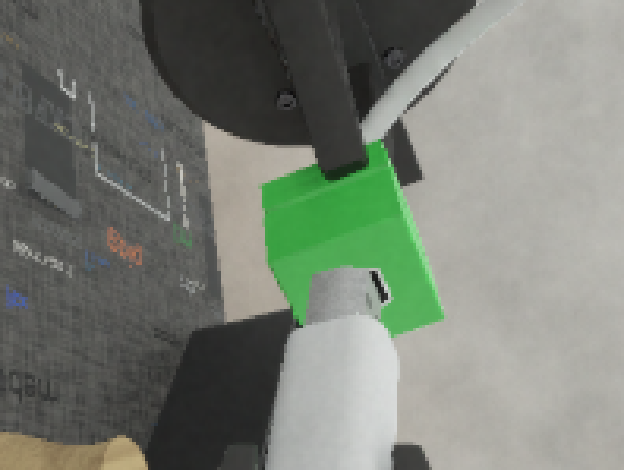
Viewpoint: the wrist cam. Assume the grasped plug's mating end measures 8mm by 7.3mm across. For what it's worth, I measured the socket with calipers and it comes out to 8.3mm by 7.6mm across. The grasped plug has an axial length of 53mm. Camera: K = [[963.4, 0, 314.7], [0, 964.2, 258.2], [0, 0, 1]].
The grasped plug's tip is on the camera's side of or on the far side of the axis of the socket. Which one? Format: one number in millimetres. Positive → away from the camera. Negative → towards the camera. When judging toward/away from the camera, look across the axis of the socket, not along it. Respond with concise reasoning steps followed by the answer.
Tip at (348, 290), socket at (359, 293)
Gap along the axis ≈ 15.5 mm
Pushed straight in, it lands at (335, 224)
Its miss has a component of 72.0 px towards the camera
Scale that way ≈ 5.39 px/mm
Offset = 72.0 / 5.39 = 13.4 mm
=> -13.4

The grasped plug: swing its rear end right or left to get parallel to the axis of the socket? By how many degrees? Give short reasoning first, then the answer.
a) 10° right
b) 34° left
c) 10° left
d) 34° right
Tip at (348, 290)
30 mm back along its center line: (331, 462)
If it were straight, that would be at (381, 462)
The difference has a component of 49.2 px left
At about 9.37 px/mm, that's 49.2 / 9.37 = 5.3 mm
Its rear end leans asin(5.3 / 30) = 10° that way, so its tip points right
=> a
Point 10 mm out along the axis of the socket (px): (368, 335)
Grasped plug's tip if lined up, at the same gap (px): (373, 361)
